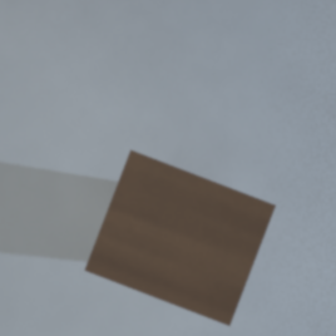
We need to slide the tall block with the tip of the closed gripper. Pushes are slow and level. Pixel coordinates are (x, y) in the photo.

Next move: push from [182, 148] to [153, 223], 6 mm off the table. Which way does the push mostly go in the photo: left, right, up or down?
down

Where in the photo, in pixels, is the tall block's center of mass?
[176, 232]

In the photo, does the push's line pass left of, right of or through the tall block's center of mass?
Left of it

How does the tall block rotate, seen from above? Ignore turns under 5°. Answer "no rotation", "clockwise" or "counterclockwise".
counterclockwise
